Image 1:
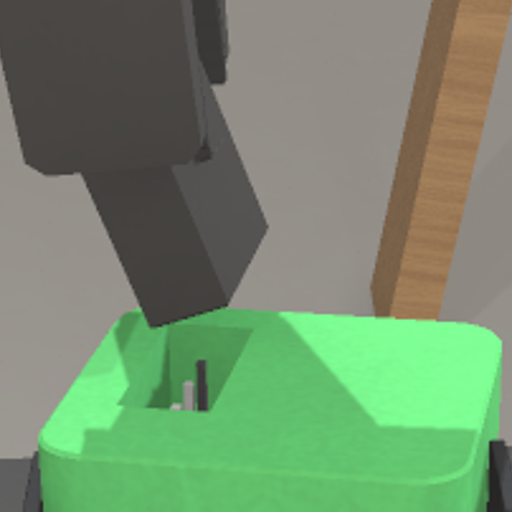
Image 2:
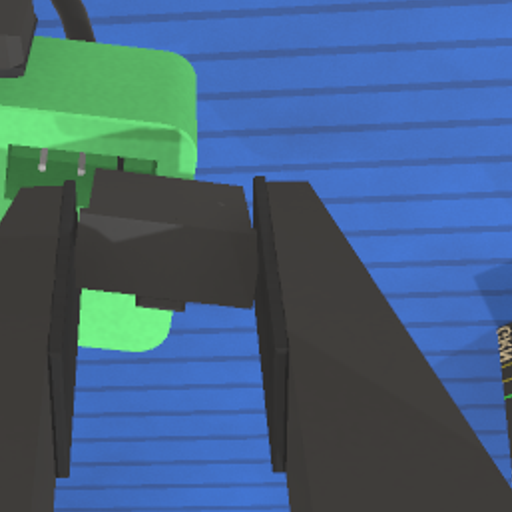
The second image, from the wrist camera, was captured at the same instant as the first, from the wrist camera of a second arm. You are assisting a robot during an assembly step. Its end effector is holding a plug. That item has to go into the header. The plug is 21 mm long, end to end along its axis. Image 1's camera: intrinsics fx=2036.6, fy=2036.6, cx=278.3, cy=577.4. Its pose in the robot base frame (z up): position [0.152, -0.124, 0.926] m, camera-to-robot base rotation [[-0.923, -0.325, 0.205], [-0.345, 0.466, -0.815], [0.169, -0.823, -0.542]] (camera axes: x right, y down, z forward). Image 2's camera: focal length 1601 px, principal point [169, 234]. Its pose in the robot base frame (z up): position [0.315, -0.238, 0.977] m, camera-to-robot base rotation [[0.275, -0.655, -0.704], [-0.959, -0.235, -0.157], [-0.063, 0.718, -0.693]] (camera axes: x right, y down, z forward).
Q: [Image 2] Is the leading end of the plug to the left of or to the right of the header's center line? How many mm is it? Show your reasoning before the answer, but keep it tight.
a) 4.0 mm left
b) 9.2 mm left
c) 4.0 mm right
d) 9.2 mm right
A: Leading end at [165, 207], header at [80, 179]
Gap along the axis ≈ 3.5 mm
Pushed straight in, it lands at [165, 188]
Its miss has a component of 85.6 px right
Scale that way ≈ 9.33 px/mm
Offset = 85.6 / 9.33 = 9.2 mm
So: d
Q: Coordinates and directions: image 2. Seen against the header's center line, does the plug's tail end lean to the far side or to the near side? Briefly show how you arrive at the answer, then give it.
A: Leading end at [165, 207]
20 mm back along its center line: [166, 257]
If it were straight, that would be at [163, 325]
The difference has a component of 60.1 px to the near side
At about 8.44 px/mm, that's 60.1 / 8.44 = 7.1 mm
Its tail end leans asin(7.1 / 20) = 21° that way, so its leading end points to the far side
So: near side
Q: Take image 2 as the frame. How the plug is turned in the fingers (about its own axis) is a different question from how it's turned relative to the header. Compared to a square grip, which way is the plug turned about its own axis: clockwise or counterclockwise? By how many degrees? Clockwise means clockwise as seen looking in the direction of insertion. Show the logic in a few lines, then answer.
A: Across its leading end, its midline runs from [91, 197] to [238, 216]
Square in the fingers, that would run from [91, 208] to [238, 205]
So it's rolled about 9° clockwise
So: clockwise, 9°
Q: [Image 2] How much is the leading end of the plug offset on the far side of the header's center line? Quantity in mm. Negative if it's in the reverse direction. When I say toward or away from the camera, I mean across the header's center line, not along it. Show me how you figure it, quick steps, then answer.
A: Image 2: leading end at [165, 207], header at [80, 179]
Image 1: leading end at [212, 279], header at [188, 365]
Let g be the gap along the axis, d the offset away from image 2's camera, and s the offset to the right in image 2
s ≈ 9.2 mm
In image 2 it looks 2.0 mm out along the axis: 0.55 g + 0.83 d - 0.04 s = 2.0
In image 1 it looks 6.7 mm out along the axis: 0.92 g - 0.07 d + 0.39 s = 6.7
Solving: g = 3.4 mm, d = 0.6 mm
So: 0.6
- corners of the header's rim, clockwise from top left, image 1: [168, 323], [254, 328], [210, 412], [116, 405]
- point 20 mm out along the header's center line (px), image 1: [178, 106]
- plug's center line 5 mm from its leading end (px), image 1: [188, 221]
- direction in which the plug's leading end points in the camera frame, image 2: [-0.01, -0.25, 0.97]
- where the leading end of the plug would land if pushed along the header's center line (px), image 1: [213, 319]
